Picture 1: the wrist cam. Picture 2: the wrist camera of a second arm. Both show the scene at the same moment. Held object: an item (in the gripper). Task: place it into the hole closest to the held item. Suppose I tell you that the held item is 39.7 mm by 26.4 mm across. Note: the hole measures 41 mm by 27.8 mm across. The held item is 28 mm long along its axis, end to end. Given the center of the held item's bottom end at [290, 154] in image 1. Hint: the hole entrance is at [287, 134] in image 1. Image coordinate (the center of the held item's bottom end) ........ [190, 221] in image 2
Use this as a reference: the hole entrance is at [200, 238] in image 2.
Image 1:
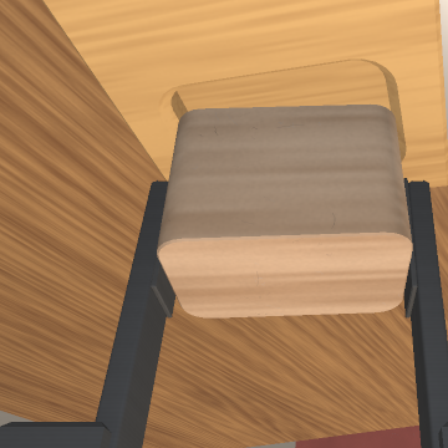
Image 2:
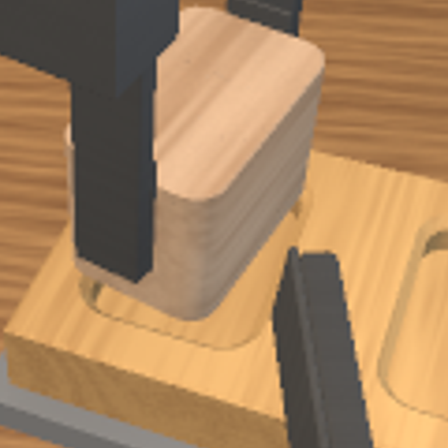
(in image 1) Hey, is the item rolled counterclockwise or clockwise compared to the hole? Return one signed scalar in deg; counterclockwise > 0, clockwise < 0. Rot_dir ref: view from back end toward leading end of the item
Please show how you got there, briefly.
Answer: Across its leading end, its midline runs from [188, 157] to [392, 152]
Matched to the hole, that would run from [194, 170] to [391, 138]
So it's rolled about 11° clockwise
=> -11
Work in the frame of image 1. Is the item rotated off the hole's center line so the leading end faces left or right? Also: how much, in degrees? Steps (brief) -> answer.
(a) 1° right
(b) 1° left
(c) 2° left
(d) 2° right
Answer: Leading end at [290, 154]
20 mm back along its center line: [289, 240]
If it were straight, that would be at [285, 241]
The difference has a component of 4.2 px right
At about 5.74 px/mm, that's 4.2 / 5.74 = 0.7 mm
Its back end leans asin(0.7 / 20) = 2° that way, so its leading end points left
=> c
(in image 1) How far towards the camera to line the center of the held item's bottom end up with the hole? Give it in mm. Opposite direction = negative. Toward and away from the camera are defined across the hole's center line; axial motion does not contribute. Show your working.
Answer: Image 1: leading end at [290, 154], hole at [287, 134]
Image 2: leading end at [190, 221], hole at [200, 238]
Let g be the gap along the axis, d the offset away from image 1's camera, and s the offset to the right in image 1
s ≈ 0.9 mm
In image 1 it looks 4.0 mm out along the axis: 0.73 g + 0.68 d = 4.0
In image 2 it looks -1.9 mm across the axis (right is positive): -0.84 d - 0.54 s = -1.9
Solving: g = 3.9 mm, d = 1.7 mm
=> 1.7
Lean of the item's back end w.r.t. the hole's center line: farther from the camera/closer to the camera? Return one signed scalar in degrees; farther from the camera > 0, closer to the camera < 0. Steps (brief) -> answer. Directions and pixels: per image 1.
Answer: Leading end at [290, 154]
20 mm back along its center line: [289, 240]
If it were straight, that would be at [285, 241]
The difference has a component of 0.6 px closer to the camera
At about 3.1 px/mm, that's 0.6 / 3.1 = 0.2 mm
Its back end leans asin(0.2 / 20) = 1° that way, so its leading end points farther from the camera
=> -1
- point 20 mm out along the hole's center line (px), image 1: [281, 217]
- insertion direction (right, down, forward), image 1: [0.00, -0.81, 0.58]
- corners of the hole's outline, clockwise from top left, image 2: [165, 146], [310, 183], [242, 347], [80, 299]
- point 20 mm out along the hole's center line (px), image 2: [208, 150]
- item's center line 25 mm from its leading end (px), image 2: [197, 108]
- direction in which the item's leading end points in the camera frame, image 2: [0.05, 0.63, 0.78]
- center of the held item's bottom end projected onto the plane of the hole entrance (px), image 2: [189, 237]
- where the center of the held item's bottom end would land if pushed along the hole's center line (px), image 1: [291, 140]
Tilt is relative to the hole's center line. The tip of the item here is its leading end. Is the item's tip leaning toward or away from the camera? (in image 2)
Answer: It's leaning away from the camera.
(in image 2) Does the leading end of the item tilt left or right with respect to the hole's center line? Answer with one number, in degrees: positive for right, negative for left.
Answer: 1
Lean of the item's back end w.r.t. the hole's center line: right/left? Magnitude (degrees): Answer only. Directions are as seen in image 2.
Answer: left, 1°
